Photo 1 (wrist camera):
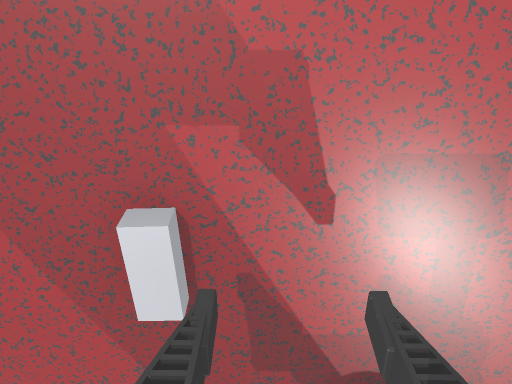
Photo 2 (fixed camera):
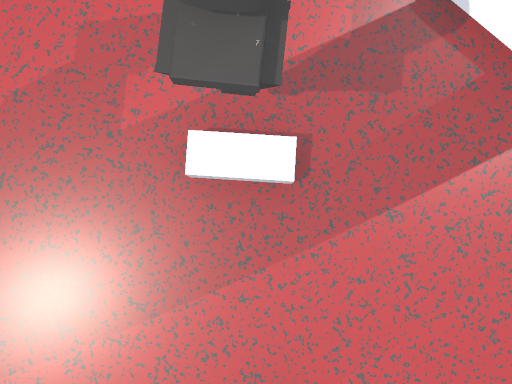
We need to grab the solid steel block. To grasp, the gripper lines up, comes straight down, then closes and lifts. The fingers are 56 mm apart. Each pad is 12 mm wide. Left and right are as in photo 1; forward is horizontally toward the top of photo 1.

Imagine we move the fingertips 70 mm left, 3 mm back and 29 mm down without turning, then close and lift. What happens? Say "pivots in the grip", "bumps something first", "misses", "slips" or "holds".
holds

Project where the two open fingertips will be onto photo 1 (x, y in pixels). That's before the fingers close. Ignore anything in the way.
[69, 260] and [194, 261]

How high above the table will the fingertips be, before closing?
3 mm

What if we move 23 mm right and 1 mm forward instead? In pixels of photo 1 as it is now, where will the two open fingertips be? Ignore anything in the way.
[277, 302] and [427, 304]

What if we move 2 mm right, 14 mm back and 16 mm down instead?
[228, 301] and [359, 302]

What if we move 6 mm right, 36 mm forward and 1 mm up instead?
[230, 224] and [397, 226]

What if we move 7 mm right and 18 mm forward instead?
[233, 264] and [391, 266]

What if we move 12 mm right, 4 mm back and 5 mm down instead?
[248, 301] and [392, 303]
